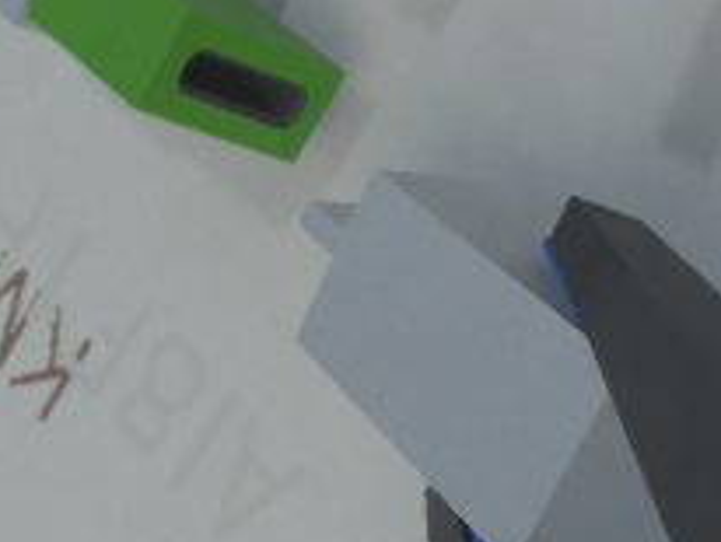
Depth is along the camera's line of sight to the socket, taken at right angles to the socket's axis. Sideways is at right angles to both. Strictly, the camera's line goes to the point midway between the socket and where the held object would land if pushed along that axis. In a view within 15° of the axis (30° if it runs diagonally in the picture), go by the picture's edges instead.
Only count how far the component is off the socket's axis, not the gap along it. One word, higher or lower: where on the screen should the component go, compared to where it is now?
higher
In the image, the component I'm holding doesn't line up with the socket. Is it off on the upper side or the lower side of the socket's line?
lower
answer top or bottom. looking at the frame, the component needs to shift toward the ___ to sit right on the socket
top
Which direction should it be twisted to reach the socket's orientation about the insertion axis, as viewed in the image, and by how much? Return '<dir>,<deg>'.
clockwise,10
